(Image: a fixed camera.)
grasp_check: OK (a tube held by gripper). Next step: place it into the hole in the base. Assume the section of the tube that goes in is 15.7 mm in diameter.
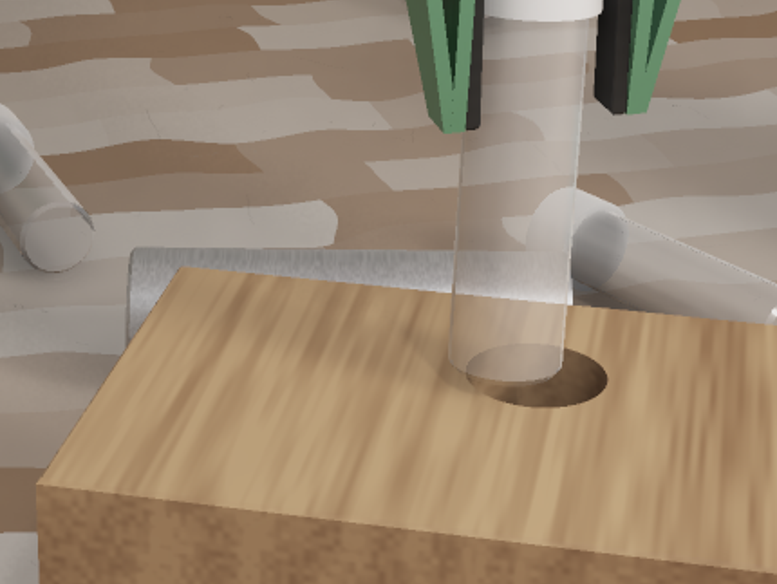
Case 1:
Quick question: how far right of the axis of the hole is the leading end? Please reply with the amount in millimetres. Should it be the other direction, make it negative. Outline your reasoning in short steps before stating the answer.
Leading end at (504, 365), hole at (536, 374)
Gap along the axis ≈ 2.2 mm
Pushed straight in, it lands at (503, 380)
Its miss has a component of 32.4 px left
Scale that way ≈ 7.28 px/mm
Offset = 32.4 / 7.28 = 4.5 mm
Answer: -4.5
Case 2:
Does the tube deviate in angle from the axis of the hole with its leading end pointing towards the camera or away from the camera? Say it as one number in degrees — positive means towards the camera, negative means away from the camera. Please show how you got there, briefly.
Leading end at (504, 365)
50 mm back along its center line: (529, 10)
If it were straight, that would be at (522, 17)
The difference has a component of 8.6 px away from the camera
At about 2.24 px/mm, that's 8.6 / 2.24 = 3.8 mm
Its top leans asin(3.8 / 50) = 4° that way, so its leading end points towards the camera
Answer: 4
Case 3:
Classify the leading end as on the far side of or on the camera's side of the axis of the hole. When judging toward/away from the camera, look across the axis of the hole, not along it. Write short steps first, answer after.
Leading end at (504, 365), hole at (536, 374)
Gap along the axis ≈ 2.2 mm
Pushed straight in, it lands at (503, 380)
Its miss has a component of 7.9 px towards the camera
Scale that way ≈ 3.28 px/mm
Offset = 7.9 / 3.28 = 2.4 mm
Answer: camera's side
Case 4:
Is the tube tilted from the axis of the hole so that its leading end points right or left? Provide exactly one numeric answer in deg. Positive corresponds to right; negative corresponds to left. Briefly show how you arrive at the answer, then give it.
Leading end at (504, 365)
50 mm back along its center line: (529, 10)
If it were straight, that would be at (522, 17)
The difference has a component of 6.7 px right
At about 7.74 px/mm, that's 6.7 / 7.74 = 0.9 mm
Its top leans asin(0.9 / 50) = 1° that way, so its leading end points left
Answer: -1
